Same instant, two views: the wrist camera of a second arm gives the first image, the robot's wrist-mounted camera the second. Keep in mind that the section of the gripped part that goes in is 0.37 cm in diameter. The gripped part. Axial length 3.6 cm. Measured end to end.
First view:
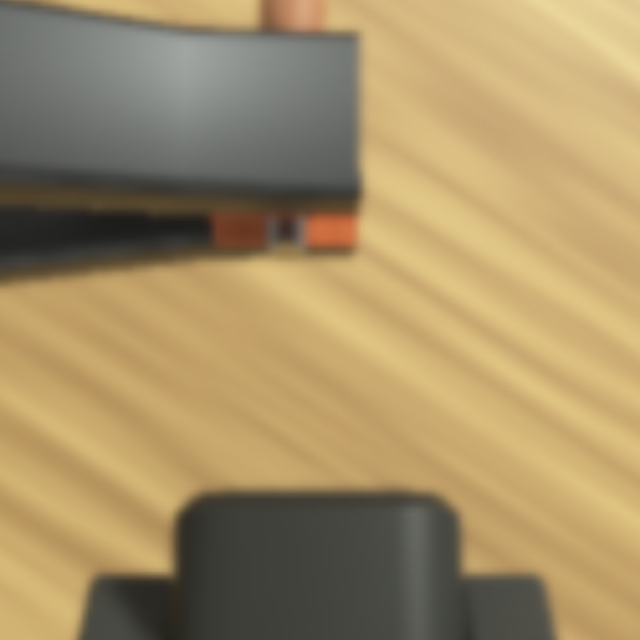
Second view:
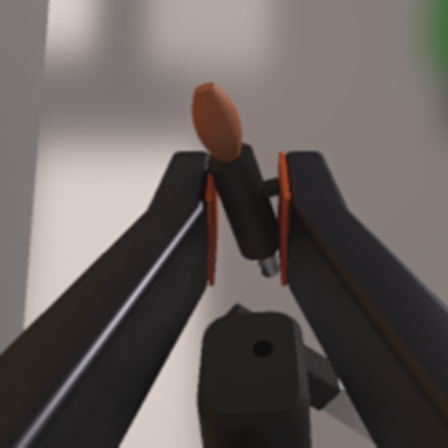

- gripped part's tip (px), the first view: (286, 253)
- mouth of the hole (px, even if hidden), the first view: (338, 499)
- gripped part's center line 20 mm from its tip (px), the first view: (290, 83)
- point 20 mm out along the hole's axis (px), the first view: (337, 288)
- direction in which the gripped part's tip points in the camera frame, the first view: [-0.01, 0.83, -0.56]
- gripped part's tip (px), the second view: (271, 270)
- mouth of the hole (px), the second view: (262, 348)
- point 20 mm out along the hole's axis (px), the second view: (255, 264)
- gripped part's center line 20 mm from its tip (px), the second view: (236, 174)
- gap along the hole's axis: 22.7 mm
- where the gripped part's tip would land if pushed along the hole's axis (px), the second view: (278, 369)
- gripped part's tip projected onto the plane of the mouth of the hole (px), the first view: (284, 495)

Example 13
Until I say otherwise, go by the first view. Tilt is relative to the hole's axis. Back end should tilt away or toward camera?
toward

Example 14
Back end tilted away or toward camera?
away

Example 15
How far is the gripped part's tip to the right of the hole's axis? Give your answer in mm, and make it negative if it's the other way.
-4.9

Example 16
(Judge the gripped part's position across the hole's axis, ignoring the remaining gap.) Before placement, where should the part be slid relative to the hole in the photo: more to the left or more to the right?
It should be slid more to the right.

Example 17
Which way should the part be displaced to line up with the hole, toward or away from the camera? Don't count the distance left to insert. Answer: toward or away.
away

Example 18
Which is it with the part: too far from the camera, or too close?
Too close to the camera, 2.8 mm.

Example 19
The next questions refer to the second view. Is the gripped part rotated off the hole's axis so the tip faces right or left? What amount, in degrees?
13° right

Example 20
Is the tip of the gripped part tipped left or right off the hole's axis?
right
